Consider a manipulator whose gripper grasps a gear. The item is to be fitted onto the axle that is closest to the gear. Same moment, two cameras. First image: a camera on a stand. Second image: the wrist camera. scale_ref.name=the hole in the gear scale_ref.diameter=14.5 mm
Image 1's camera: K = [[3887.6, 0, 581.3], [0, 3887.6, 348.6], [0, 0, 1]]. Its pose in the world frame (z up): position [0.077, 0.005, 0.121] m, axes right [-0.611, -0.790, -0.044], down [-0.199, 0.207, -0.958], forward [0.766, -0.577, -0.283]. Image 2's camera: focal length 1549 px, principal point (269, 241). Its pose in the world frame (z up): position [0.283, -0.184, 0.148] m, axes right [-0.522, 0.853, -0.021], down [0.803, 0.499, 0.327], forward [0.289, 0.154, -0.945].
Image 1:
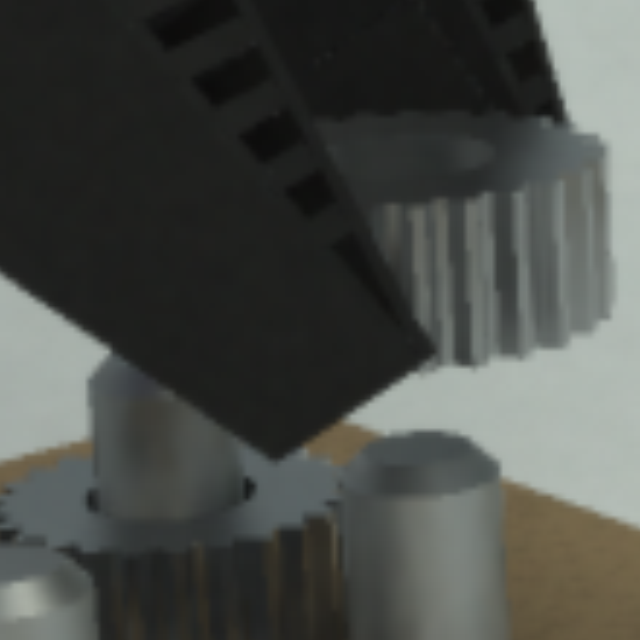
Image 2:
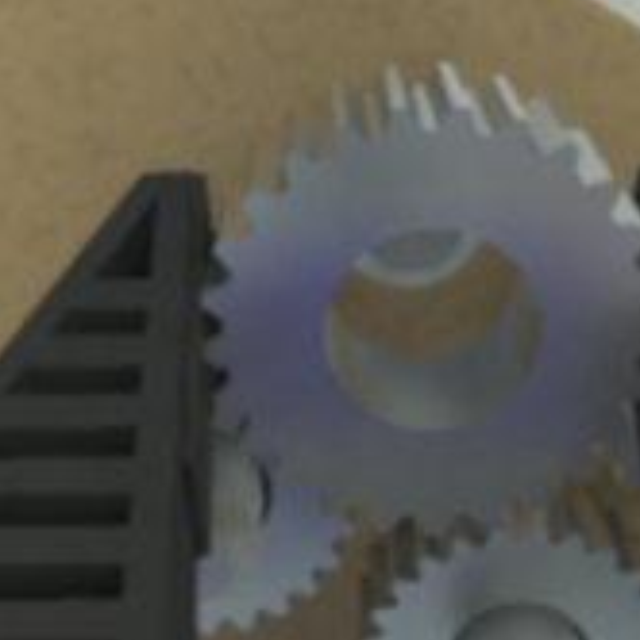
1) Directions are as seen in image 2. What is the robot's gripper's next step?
It's lined up and straight, so guide it straight on.
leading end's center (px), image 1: (410, 316)
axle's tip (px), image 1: (418, 448)
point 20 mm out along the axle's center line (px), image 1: (403, 195)
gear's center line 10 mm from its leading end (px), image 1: (403, 188)
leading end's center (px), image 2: (419, 267)
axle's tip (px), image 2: (411, 223)
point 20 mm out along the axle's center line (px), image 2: (430, 314)
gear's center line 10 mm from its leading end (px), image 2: (430, 318)
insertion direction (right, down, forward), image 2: [0.02, -0.33, 0.94]
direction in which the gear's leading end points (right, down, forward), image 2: [0.02, -0.33, 0.94]
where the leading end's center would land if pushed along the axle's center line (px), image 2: (410, 223)
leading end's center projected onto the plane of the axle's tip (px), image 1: (418, 448)
